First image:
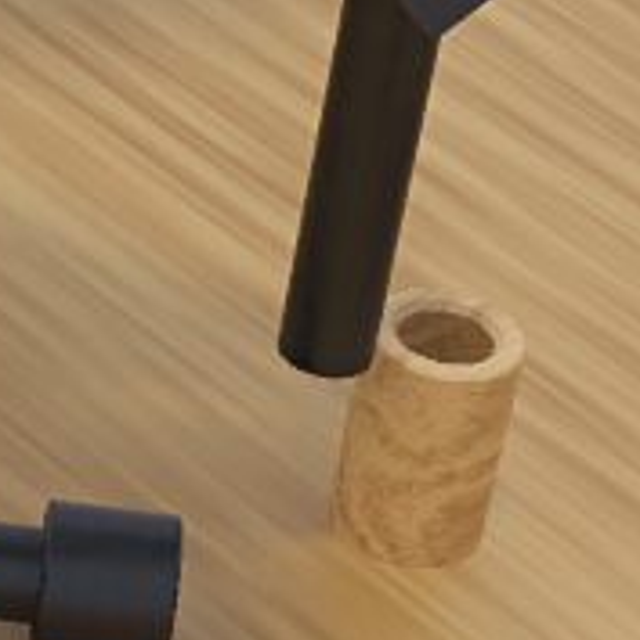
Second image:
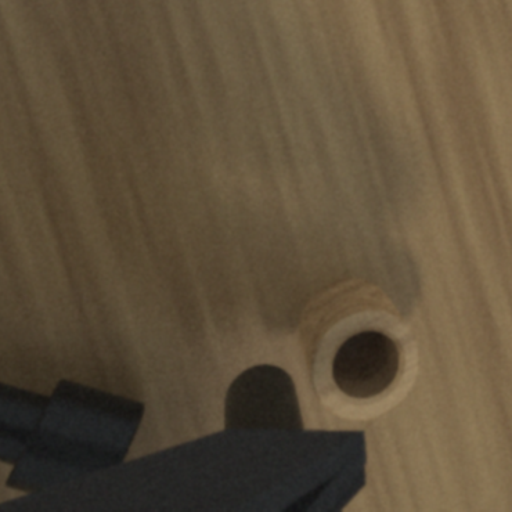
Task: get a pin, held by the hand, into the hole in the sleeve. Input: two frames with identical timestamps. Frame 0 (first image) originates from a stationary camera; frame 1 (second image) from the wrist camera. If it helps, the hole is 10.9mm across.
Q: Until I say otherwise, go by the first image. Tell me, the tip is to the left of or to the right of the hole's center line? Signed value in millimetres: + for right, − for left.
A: -12.4
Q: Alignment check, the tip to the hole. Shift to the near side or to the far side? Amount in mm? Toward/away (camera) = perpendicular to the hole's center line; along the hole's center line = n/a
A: 11.0 mm to the far side
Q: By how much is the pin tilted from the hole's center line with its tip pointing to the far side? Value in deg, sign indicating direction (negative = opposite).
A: 0.0
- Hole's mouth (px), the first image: (446, 331)
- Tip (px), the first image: (325, 350)
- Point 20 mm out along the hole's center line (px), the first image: (481, 177)
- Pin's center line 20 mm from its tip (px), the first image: (356, 193)
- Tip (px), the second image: (260, 398)
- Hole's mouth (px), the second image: (366, 366)
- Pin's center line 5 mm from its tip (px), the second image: (261, 409)
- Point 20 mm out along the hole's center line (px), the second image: (387, 408)
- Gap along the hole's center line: 1.7 mm
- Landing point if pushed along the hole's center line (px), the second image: (260, 395)
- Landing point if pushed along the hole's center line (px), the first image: (322, 363)
